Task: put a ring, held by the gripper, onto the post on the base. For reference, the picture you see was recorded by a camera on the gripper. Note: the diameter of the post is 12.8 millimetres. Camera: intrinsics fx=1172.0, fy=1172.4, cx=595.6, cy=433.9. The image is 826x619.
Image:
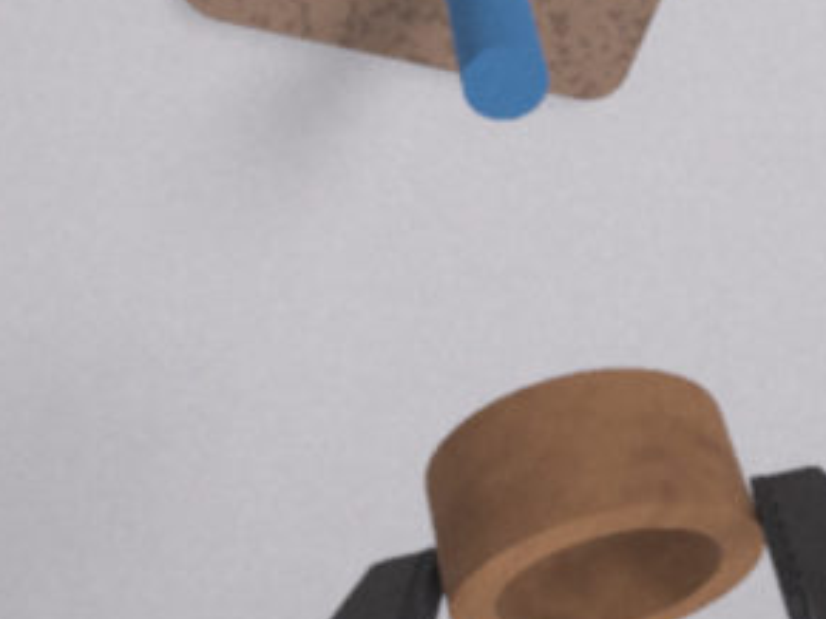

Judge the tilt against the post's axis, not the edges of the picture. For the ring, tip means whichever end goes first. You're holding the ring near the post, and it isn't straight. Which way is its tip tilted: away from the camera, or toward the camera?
toward
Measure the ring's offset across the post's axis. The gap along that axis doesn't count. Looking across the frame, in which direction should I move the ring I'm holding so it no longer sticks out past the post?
To the right.
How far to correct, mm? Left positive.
-1.4 mm
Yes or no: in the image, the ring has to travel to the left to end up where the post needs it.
No
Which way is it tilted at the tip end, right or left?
left
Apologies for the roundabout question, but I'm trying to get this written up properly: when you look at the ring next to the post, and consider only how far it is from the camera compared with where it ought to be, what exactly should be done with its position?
Move it closer to the camera
